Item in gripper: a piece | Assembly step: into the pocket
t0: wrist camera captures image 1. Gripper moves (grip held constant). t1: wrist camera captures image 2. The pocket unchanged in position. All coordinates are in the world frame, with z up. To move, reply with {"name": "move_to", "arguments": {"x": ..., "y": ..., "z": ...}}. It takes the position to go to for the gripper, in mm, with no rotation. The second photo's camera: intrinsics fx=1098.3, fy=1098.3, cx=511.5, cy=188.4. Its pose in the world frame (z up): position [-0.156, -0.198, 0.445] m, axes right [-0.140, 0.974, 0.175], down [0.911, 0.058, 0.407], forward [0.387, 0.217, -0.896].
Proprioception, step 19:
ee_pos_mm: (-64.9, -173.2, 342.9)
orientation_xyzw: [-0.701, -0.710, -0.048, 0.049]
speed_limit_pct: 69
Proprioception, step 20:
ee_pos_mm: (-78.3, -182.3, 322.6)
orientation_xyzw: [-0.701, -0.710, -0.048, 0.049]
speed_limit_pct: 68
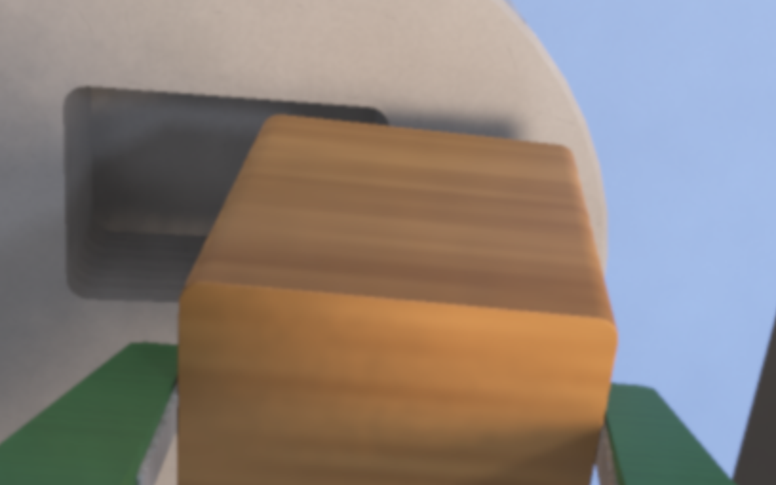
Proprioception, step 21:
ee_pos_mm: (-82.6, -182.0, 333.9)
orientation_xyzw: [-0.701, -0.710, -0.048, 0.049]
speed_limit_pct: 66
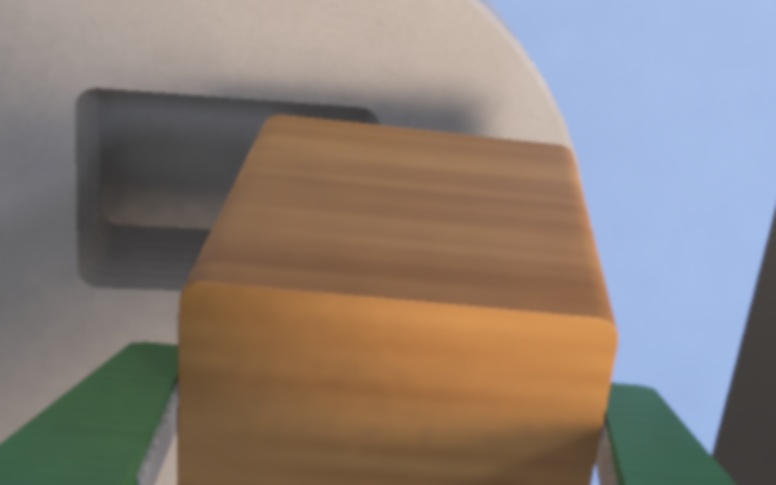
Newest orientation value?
[-0.701, -0.710, -0.048, 0.049]
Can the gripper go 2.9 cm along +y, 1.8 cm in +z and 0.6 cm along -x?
{"name": "move_to", "arguments": {"x": -88.6, "y": -153.0, "z": 351.9}}
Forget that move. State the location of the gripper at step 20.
(-78.3, -182.3, 322.6)
